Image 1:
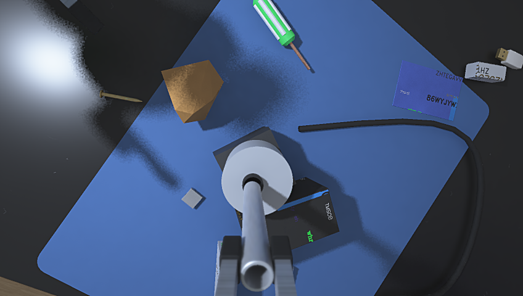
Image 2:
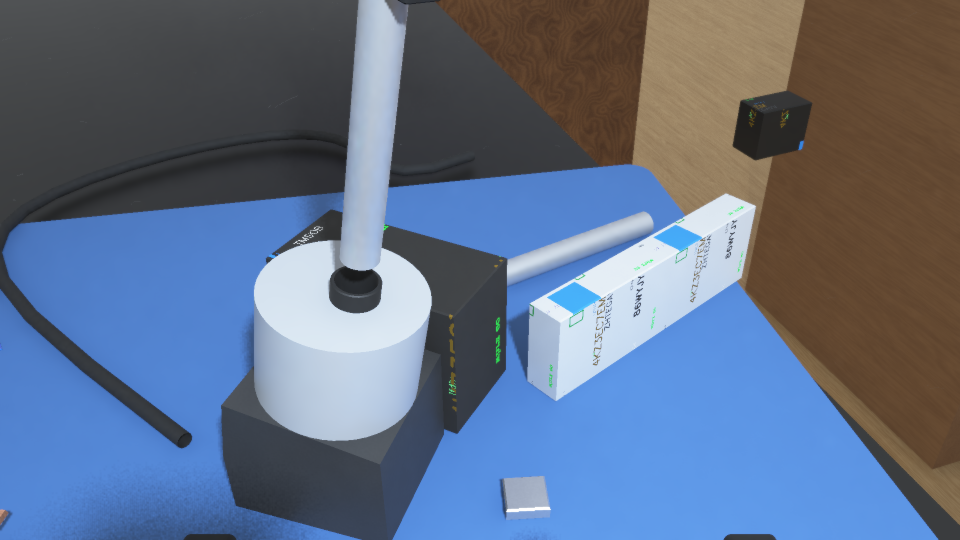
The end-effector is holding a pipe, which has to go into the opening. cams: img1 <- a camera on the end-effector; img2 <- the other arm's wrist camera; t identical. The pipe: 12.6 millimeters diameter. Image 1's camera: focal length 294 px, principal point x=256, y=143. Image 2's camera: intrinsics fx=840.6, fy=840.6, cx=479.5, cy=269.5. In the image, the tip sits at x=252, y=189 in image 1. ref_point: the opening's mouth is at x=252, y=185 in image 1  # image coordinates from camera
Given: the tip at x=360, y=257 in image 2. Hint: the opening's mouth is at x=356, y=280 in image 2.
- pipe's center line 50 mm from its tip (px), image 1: x=253, y=215
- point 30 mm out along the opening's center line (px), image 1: x=253, y=198
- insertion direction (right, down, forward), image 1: [-0.03, -0.14, 0.99]
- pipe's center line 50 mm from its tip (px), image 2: x=373, y=114
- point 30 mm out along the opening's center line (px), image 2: x=363, y=201
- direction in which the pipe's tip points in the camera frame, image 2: [-0.16, 0.79, 0.60]
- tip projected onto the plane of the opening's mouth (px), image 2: x=357, y=281
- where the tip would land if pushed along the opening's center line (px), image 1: x=252, y=186

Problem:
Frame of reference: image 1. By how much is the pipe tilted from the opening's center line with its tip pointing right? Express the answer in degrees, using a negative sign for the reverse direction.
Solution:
0
